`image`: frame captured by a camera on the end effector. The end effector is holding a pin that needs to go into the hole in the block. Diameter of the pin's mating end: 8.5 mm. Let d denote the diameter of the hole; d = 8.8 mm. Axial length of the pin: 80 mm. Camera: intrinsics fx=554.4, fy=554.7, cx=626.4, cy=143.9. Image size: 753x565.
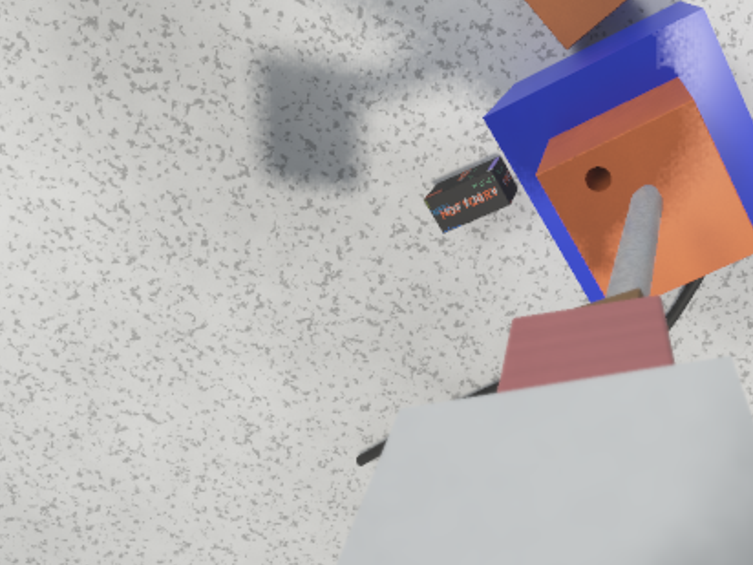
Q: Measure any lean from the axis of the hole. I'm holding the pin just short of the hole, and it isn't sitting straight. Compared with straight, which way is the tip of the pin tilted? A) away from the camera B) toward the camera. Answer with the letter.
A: B
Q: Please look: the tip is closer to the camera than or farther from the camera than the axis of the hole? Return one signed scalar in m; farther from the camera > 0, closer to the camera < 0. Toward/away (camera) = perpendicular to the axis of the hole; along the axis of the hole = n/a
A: -0.006
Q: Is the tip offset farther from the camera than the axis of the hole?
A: no
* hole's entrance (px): (598, 179)
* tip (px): (648, 193)
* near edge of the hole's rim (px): (597, 166)
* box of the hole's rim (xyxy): [585, 166, 611, 191]
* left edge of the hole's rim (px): (585, 179)
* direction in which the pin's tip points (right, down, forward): [0.13, -0.35, 0.93]
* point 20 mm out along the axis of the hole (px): (596, 202)
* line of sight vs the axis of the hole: 20°
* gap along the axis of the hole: 0.031 m
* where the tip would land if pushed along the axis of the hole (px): (642, 159)
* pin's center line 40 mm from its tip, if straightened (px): (661, 265)
